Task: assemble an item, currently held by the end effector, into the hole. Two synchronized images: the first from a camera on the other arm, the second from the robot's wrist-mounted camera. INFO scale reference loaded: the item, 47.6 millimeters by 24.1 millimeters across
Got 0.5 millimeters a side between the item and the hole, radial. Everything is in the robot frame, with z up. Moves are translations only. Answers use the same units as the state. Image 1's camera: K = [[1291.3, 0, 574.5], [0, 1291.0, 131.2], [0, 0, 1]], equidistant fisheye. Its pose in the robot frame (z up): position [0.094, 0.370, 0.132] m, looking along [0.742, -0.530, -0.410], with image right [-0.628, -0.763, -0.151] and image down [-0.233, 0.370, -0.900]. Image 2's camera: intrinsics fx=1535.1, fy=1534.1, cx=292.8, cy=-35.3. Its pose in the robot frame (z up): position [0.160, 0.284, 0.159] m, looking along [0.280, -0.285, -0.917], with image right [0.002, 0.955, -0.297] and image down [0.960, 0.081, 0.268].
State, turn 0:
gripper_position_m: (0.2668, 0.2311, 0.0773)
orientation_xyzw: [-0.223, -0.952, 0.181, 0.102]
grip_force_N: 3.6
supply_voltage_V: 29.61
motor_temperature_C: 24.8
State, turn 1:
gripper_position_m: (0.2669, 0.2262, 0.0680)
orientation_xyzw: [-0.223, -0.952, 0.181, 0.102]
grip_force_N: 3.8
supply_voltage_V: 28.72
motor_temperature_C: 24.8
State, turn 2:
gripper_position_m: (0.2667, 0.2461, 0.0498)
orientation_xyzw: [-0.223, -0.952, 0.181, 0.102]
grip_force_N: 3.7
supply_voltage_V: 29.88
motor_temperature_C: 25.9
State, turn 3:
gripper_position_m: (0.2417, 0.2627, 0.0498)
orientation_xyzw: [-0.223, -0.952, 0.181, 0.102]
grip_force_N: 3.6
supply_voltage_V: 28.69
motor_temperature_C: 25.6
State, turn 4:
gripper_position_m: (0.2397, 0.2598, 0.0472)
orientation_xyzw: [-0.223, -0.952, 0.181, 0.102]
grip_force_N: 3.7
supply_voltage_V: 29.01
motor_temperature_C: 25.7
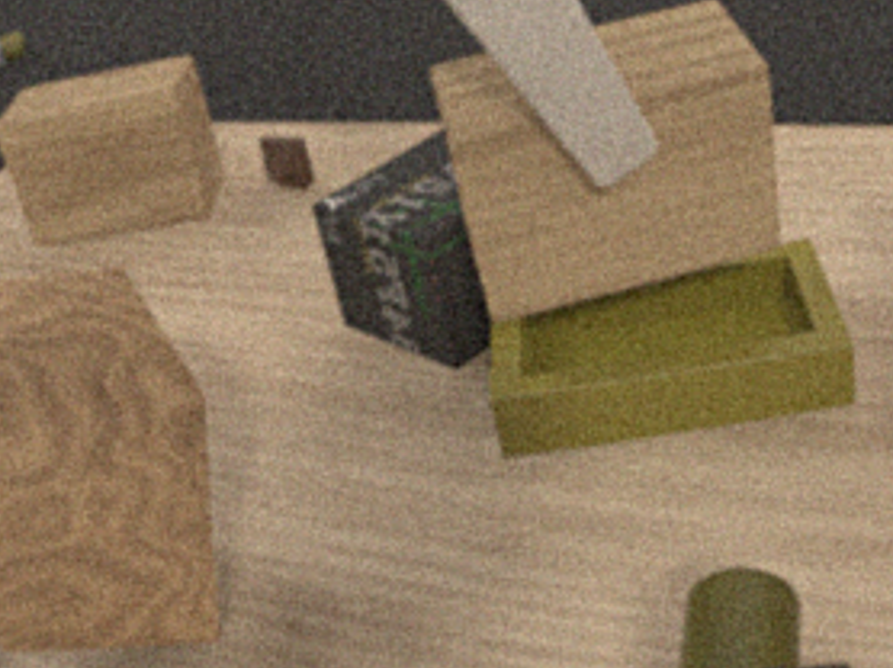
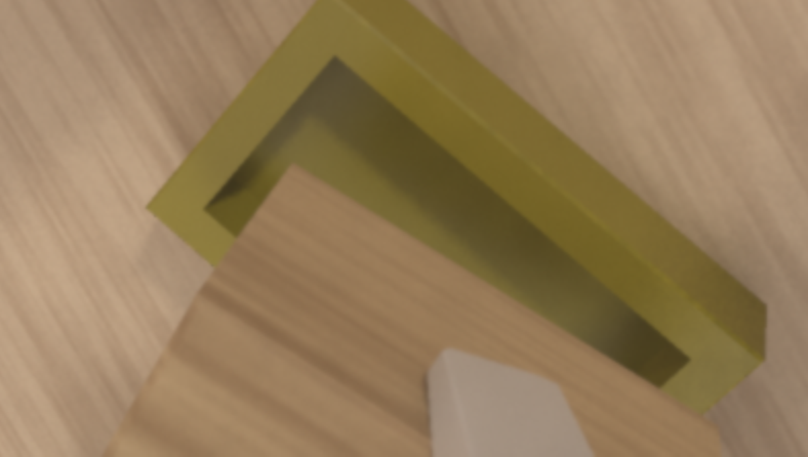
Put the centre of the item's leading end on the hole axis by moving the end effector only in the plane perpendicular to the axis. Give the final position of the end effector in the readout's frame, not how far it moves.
(0.2360, 0.2564, 0.0472)
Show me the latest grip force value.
3.7 N
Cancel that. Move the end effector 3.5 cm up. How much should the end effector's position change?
(0.0000, 0.0000, 0.0350)
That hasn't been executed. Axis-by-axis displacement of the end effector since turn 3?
(-0.0020, -0.0029, -0.0026)
